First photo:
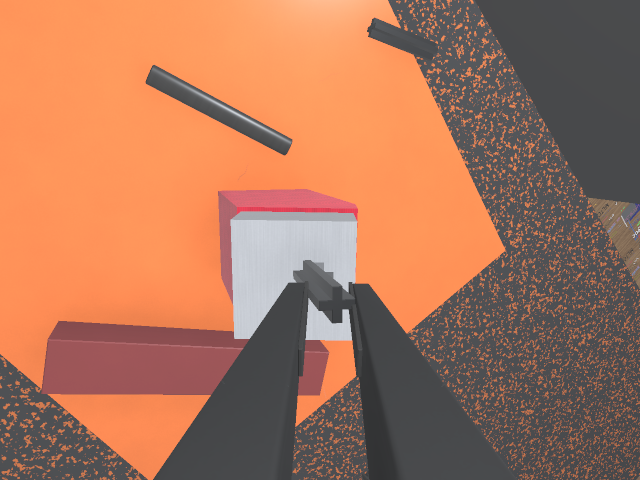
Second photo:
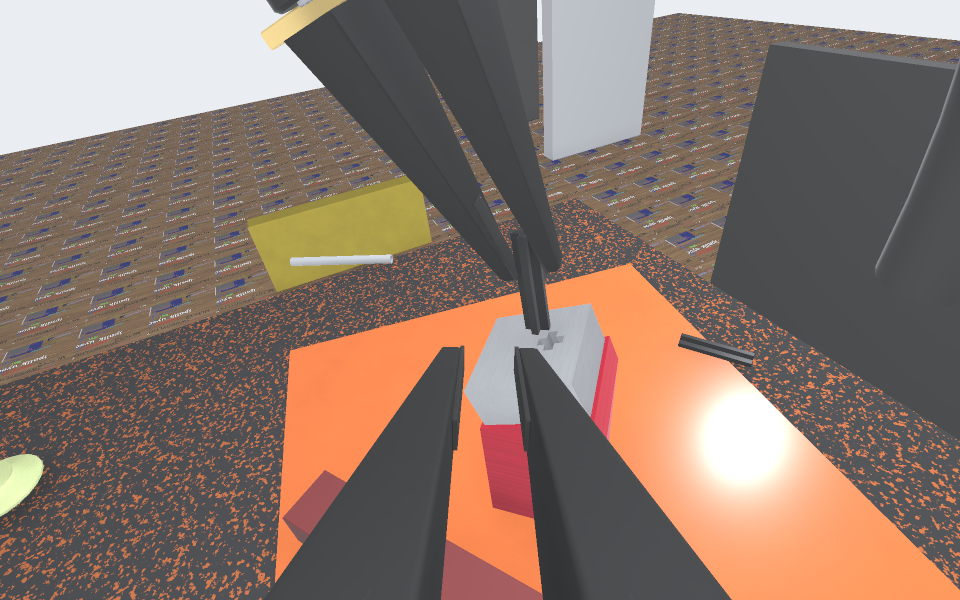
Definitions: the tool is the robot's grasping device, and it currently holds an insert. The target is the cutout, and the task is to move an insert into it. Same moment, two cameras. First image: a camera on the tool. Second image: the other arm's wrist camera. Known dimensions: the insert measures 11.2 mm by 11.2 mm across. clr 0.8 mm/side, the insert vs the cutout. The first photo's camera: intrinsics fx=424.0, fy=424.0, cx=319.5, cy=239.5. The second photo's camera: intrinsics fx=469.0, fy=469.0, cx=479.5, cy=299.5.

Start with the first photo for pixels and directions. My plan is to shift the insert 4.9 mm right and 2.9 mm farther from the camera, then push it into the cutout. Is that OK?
Not yet. Swing the insert's tail end 12.5° left and 6.8° farther from the camera, pivoting on its leading end. Then make that move, and slide it straight in.
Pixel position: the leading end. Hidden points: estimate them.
(306, 273)
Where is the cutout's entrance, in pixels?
(318, 277)
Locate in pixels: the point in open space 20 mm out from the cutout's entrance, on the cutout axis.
(317, 293)
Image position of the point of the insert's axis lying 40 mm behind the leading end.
(330, 297)
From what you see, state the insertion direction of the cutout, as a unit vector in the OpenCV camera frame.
[0.01, -0.21, 0.98]
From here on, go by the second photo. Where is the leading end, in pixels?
(538, 328)
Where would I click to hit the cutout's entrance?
(550, 340)
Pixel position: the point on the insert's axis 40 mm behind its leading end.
(526, 251)
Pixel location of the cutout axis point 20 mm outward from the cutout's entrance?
(534, 307)
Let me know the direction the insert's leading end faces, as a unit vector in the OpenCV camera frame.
[0.18, 0.85, 0.50]
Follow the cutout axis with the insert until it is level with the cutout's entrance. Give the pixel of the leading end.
(542, 337)
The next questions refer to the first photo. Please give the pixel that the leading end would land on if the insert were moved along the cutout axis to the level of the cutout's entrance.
(307, 269)
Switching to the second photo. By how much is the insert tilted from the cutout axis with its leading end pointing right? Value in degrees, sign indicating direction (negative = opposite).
-14.1
